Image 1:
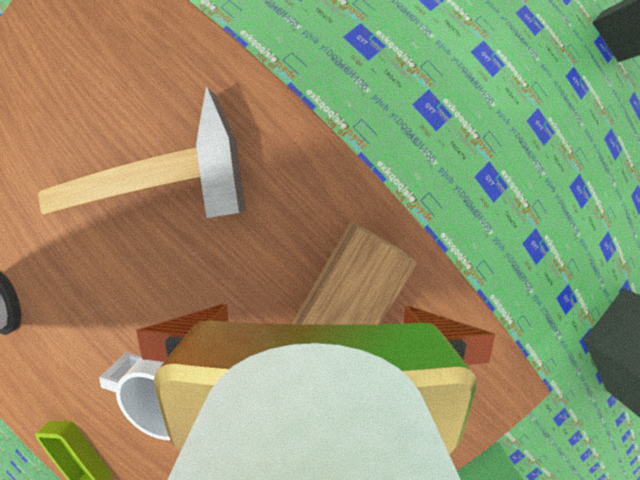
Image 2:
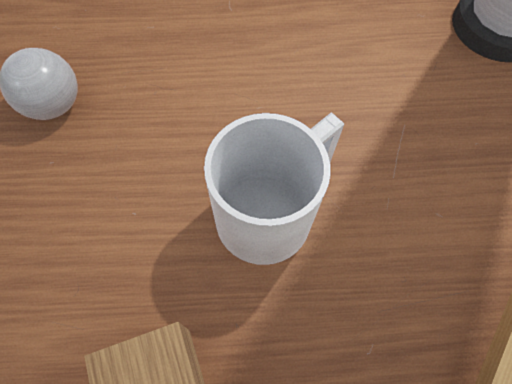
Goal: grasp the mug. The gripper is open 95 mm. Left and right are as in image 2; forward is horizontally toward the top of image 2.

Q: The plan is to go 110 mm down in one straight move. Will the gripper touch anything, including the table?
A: Yes.
